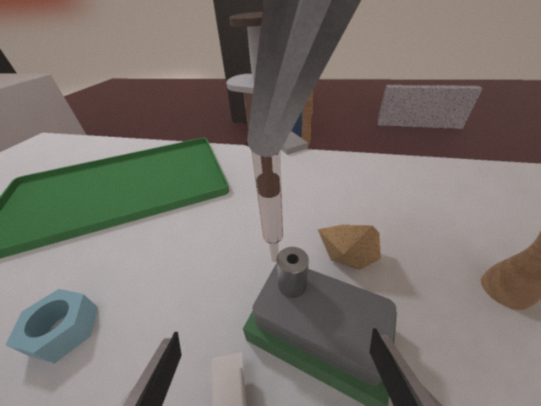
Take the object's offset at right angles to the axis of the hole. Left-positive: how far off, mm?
10 mm
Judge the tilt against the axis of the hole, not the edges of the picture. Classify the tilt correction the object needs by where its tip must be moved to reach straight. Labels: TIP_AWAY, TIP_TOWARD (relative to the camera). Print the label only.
TIP_TOWARD
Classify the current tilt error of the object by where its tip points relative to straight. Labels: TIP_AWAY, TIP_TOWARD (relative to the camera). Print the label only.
TIP_AWAY
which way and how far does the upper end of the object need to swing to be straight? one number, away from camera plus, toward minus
+3°
